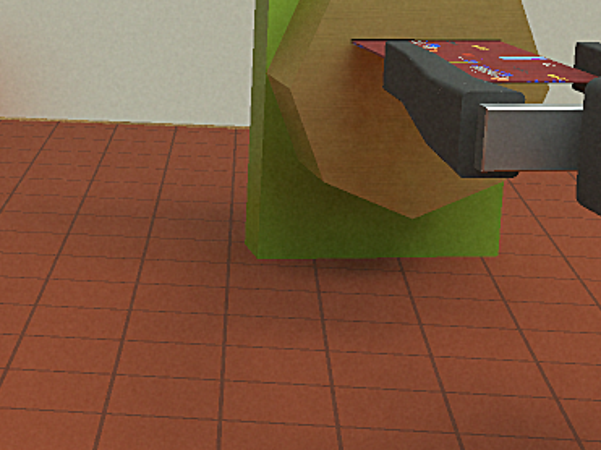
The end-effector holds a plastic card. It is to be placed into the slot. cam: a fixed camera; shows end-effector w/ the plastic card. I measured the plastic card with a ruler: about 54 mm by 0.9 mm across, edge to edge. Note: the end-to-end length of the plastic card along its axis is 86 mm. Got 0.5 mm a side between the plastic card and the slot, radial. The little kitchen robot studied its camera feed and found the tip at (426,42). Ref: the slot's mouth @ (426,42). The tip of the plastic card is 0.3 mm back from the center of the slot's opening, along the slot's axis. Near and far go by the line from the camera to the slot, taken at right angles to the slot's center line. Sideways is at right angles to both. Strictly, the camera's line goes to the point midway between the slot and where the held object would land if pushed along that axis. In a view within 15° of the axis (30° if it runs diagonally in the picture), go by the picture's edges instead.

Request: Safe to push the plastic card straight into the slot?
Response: Yes. It's lined up and straight, so guide it straight in.
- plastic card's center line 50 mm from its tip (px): (478,63)
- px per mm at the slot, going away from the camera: 2.7
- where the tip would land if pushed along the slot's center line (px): (426,42)
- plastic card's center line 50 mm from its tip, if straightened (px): (477,63)
